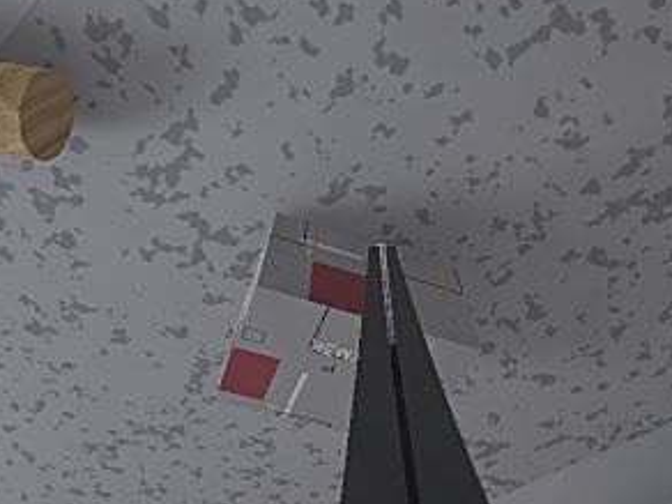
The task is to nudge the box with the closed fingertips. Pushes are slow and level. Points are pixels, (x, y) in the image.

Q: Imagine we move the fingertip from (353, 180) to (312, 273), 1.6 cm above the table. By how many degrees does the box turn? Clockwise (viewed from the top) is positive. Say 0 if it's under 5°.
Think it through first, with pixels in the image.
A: In the image, it goes mostly down.
The center of mass is at (343, 330). Projected to the push's height, it's at (343, 319).
The push's line passes left of the center of mass.
Pushing down, left of the center of mass, turns it counterclockwise.
Answer: -19
